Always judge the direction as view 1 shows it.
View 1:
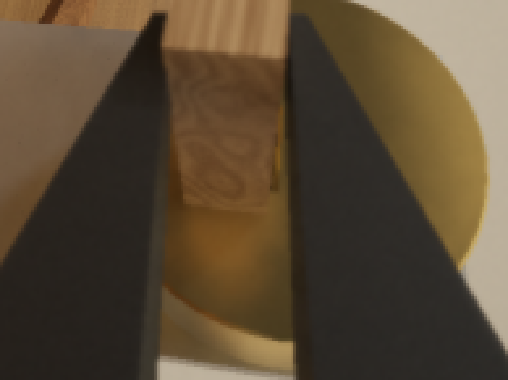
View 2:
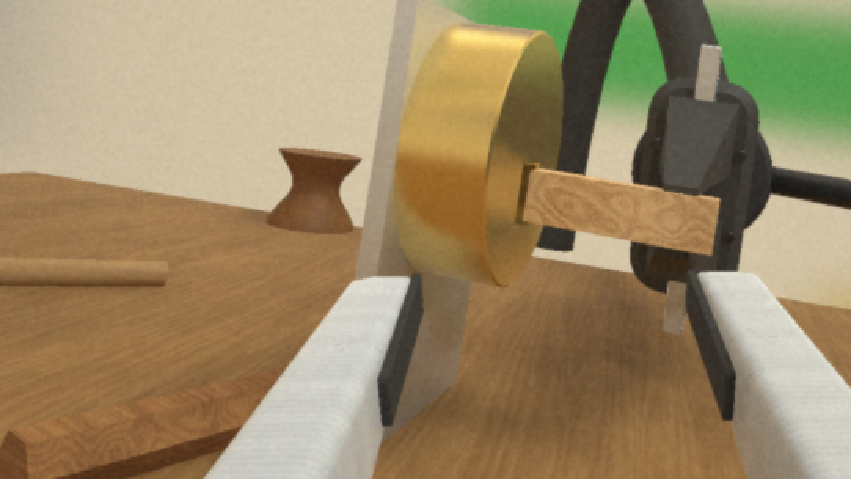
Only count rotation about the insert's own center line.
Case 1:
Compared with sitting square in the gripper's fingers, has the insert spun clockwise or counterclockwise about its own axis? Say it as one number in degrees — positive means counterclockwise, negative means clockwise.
-5
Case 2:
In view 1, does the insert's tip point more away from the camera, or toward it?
away
